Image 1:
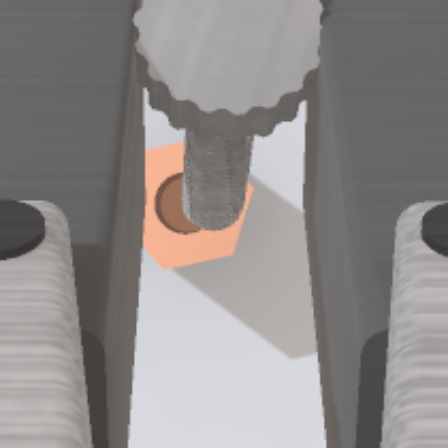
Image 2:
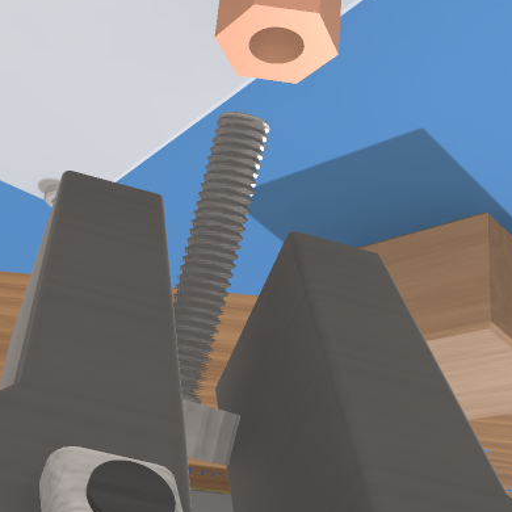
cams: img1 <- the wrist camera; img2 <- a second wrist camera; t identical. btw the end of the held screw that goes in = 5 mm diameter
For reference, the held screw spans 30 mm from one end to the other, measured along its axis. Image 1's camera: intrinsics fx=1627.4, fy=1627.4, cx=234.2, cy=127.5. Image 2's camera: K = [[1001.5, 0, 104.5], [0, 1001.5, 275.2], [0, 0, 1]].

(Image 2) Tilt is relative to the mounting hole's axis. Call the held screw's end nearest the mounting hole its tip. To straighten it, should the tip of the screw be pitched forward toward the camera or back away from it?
The tip should be pitched back away from the camera.
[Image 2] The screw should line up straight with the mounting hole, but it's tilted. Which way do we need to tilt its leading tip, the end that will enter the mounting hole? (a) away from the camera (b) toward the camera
a
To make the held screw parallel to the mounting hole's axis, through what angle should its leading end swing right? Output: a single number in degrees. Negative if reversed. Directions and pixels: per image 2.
-8
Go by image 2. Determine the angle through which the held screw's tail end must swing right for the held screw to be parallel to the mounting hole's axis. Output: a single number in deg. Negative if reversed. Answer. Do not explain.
8
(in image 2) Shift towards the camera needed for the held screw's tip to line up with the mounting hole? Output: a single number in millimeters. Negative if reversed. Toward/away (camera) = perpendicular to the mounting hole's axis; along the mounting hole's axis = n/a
-1
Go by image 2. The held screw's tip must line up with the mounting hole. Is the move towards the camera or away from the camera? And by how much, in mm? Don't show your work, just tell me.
Away, 1 mm
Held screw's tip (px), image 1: (212,203)
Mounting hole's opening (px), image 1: (185,203)
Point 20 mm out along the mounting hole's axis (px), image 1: (181,201)
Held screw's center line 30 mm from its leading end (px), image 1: (229,29)
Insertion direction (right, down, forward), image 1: [-0.02, 0.05, 1.00]
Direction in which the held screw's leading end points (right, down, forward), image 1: [-0.05, 0.40, 0.91]
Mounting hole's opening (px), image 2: (276,45)
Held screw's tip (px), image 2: (245,120)
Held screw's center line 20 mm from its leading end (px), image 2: (190,333)
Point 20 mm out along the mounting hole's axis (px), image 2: (259,224)
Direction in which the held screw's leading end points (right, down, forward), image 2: [0.26, -0.96, 0.11]
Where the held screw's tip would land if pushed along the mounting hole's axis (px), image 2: (253,38)
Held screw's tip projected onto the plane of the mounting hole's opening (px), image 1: (212,203)
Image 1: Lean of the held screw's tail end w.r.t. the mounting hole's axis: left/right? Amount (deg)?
Right, 2°
